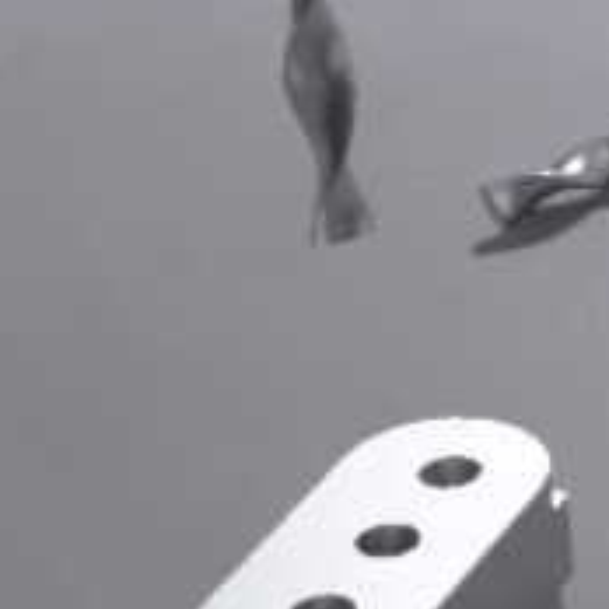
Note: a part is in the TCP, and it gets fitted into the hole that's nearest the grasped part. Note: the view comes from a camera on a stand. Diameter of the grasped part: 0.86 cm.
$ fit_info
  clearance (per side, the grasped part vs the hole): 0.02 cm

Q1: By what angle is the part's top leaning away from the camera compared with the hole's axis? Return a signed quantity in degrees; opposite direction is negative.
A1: 0
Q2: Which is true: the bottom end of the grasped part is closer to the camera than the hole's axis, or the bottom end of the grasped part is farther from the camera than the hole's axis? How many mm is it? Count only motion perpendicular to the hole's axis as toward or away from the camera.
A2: farther, 1 mm
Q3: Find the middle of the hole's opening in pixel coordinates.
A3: (388, 540)
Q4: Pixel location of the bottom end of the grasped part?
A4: (343, 235)
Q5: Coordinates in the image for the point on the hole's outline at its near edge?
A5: (390, 558)
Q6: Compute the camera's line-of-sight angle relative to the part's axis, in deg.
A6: 65°
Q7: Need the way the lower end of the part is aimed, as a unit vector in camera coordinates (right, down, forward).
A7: [0.15, 0.77, 0.62]
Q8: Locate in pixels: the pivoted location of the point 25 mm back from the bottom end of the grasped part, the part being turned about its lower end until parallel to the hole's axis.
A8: (317, 39)
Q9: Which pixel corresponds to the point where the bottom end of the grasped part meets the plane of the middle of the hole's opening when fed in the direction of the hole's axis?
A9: (381, 536)
